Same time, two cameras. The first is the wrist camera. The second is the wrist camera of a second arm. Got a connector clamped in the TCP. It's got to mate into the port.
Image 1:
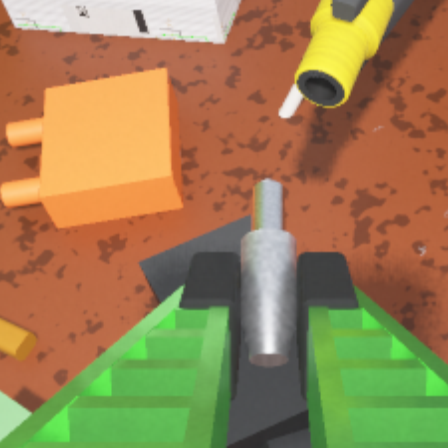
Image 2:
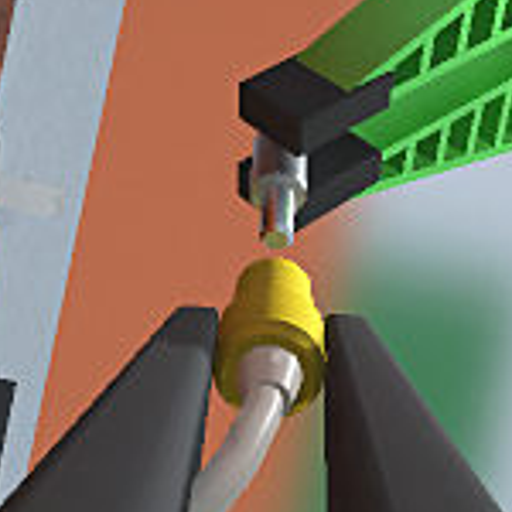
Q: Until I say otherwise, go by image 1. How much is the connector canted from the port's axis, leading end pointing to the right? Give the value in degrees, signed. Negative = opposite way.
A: -20
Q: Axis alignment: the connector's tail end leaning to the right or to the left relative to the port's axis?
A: Right
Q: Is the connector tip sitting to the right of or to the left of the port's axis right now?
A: Left
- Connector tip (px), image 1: (268, 185)
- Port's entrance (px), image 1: (320, 88)
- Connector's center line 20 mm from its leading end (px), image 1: (268, 292)
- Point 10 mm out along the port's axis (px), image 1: (302, 130)
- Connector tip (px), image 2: (276, 240)
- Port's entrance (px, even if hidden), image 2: (273, 291)
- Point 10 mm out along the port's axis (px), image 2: (274, 263)
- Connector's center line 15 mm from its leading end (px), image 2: (278, 179)
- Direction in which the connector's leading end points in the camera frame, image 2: [0.00, 0.72, -0.70]
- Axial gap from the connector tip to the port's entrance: 22.8 mm
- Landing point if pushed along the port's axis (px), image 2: (273, 300)
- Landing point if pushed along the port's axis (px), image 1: (313, 86)
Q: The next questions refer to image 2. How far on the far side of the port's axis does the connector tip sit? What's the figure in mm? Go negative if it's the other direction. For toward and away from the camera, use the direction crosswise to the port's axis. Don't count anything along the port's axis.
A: 1.4
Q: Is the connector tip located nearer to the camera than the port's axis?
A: No
